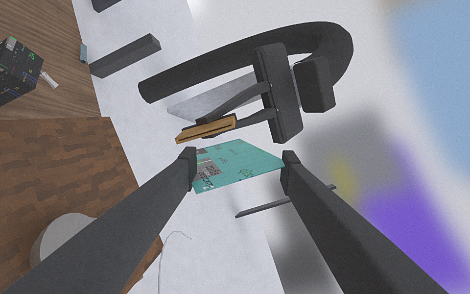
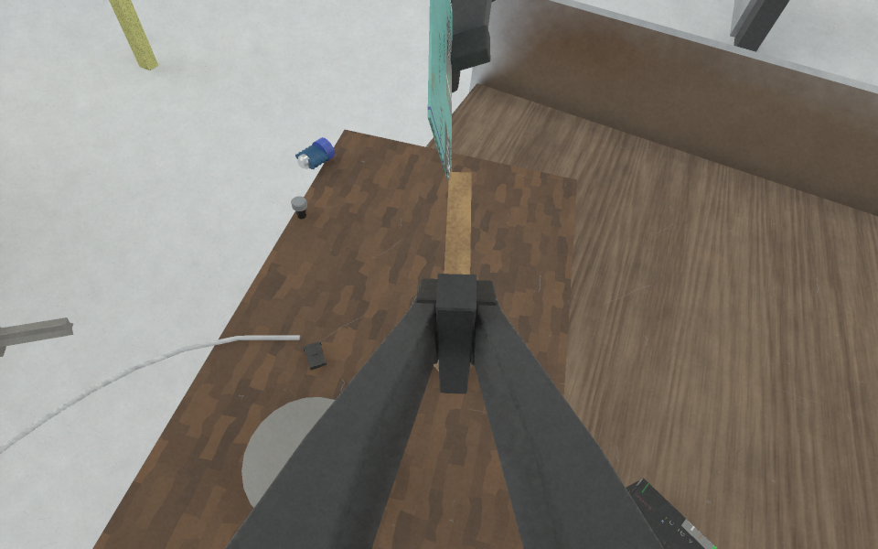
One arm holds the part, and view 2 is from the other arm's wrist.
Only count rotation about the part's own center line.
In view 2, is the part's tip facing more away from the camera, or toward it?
toward
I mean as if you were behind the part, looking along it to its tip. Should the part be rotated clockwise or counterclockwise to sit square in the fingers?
clockwise
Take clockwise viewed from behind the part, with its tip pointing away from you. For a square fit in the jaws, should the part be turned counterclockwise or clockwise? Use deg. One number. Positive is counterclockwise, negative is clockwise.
-13
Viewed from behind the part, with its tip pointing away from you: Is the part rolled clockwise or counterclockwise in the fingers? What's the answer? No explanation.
counterclockwise
